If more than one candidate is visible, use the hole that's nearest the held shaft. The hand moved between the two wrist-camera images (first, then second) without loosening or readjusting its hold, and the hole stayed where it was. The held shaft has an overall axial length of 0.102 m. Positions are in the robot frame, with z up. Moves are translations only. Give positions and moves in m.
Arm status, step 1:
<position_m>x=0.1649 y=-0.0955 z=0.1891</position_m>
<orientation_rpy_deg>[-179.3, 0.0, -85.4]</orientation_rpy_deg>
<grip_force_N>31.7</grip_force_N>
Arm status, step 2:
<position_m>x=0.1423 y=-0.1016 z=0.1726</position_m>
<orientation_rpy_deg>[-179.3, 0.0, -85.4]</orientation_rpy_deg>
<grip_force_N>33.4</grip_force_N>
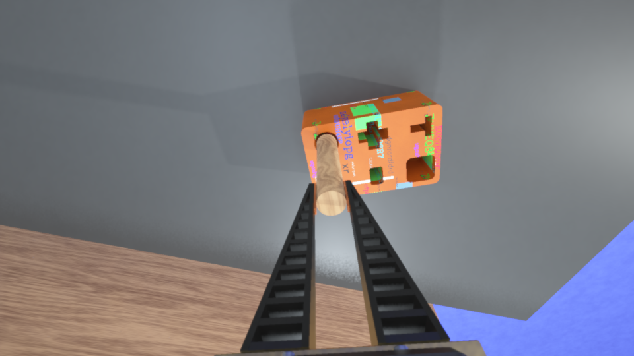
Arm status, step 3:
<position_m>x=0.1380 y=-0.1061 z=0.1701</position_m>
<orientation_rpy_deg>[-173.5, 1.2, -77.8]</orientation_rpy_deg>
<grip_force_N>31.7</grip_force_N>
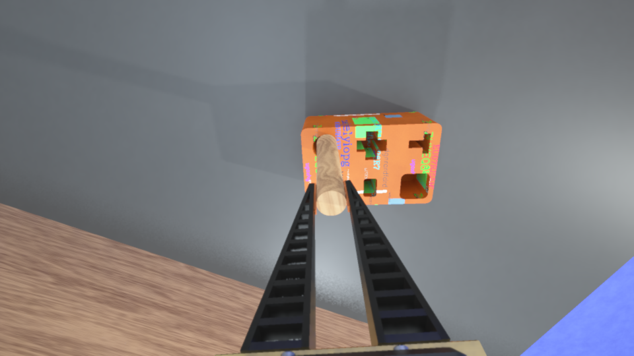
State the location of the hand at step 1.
x=0.1649 y=-0.0955 z=0.1891
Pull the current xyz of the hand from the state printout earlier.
x=0.1380 y=-0.1061 z=0.1701
